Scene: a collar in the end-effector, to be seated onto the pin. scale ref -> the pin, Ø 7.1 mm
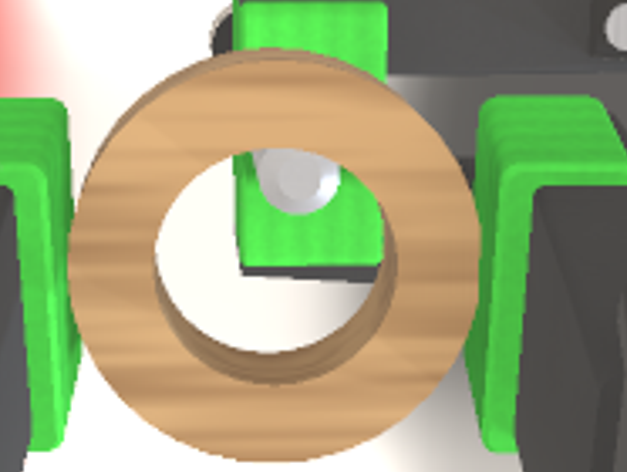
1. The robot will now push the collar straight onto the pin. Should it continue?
Yes. It's lined up and straight, so push it straight on.
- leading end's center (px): (269, 242)
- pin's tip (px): (300, 178)
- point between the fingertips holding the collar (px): (272, 235)
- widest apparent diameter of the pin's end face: 45 px
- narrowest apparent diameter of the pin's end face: 43 px
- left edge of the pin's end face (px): (278, 178)
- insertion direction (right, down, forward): [-0.03, -0.26, 0.96]
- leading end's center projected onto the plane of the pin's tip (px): (264, 221)
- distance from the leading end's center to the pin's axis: 5 mm
